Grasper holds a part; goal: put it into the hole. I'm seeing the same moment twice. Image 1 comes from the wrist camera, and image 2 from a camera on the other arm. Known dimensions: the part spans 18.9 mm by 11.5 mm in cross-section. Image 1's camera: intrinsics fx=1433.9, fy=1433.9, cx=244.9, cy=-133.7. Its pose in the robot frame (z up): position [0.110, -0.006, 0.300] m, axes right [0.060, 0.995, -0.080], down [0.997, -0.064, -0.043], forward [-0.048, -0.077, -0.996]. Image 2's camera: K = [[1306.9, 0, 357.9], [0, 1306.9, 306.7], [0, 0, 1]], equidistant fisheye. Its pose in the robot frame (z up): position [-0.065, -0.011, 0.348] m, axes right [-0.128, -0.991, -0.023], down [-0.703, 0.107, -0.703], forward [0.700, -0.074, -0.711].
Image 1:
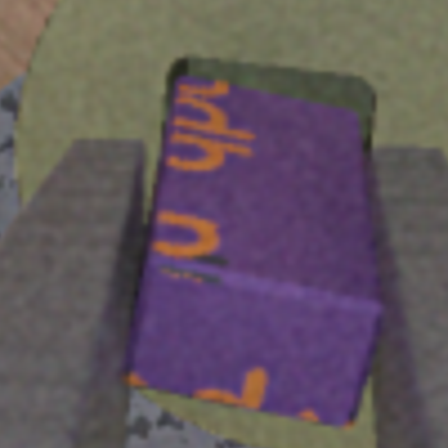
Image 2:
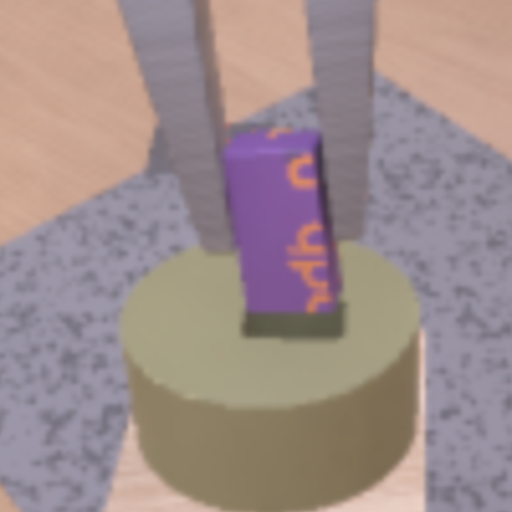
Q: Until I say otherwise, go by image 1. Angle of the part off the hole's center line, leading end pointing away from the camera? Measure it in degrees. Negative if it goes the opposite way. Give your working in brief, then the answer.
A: If it were straight, the part would be seen about 19° from end-on
It's seen about 26° from end-on
Its rear end leans 26 - 19 = 7° further from the camera, so its leading end points nearer to the camera
=> -7
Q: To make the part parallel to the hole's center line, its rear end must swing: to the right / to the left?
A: Left
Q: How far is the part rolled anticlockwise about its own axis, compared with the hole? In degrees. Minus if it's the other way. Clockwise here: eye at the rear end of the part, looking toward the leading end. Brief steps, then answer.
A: Across its leading end, its midline runs from (173,123) to (340,158)
Matched to the hole, that would run from (172,133) to (342,148)
So it's rolled about 8° clockwise
=> -8
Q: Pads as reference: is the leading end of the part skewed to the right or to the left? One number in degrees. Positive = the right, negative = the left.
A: 0
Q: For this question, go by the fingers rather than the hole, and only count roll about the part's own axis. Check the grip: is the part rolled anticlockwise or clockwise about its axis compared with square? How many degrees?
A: Clockwise, 11 degrees
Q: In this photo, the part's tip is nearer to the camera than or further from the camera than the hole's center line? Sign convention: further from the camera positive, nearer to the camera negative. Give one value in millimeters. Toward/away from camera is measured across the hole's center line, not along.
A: -0.6
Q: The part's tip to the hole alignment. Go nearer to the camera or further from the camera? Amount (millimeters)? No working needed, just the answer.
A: Further, 0.6 mm
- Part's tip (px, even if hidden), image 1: (257,141)
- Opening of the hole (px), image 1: (266,133)
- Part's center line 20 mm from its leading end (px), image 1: (254,240)
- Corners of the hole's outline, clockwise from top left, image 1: (168,53), (378,77), (364,213), (156,188)
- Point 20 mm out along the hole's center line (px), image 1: (248,201)
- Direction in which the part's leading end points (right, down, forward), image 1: [0.02, -0.25, 0.97]
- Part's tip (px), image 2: (295,301)
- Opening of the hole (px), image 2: (294,318)
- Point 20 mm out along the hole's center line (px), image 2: (289,239)
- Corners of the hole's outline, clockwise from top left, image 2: (246,298), (347,299), (344,340), (238,338)
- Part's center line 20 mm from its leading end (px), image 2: (283,215)
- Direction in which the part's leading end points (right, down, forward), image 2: [0.10, 0.88, 0.47]
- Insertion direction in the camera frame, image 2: [0.02, 0.81, 0.58]
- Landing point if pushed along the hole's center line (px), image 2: (296,320)
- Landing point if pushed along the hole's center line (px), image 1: (261,126)
